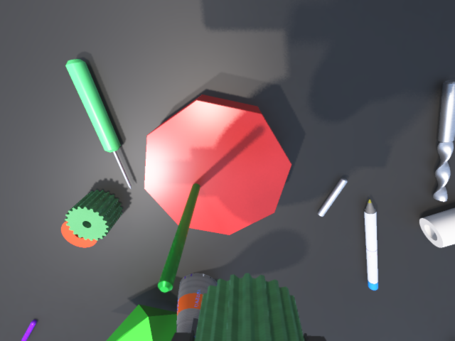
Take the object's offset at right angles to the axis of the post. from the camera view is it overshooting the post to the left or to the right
to the right
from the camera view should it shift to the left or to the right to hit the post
to the left
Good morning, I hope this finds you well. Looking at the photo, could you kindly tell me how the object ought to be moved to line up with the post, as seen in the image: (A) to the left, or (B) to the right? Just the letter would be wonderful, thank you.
A
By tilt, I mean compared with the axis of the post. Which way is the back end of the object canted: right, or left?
It's canted left.
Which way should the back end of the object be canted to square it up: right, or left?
It should be canted right.
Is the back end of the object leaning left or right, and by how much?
Left, 2°
